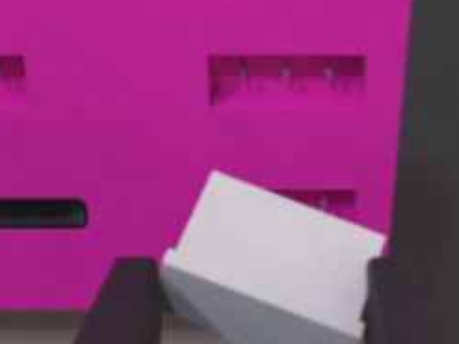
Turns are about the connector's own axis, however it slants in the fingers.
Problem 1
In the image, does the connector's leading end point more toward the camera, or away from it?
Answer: Away

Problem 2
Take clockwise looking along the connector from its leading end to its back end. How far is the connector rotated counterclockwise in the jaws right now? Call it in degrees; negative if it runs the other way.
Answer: 12

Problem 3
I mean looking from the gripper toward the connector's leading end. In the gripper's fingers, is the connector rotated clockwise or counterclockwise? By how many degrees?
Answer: Clockwise, 12°

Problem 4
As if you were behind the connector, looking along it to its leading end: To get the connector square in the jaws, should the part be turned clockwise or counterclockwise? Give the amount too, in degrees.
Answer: Counterclockwise, 12°

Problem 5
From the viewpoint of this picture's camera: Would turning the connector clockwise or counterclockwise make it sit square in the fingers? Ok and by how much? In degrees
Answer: Counterclockwise, 12°
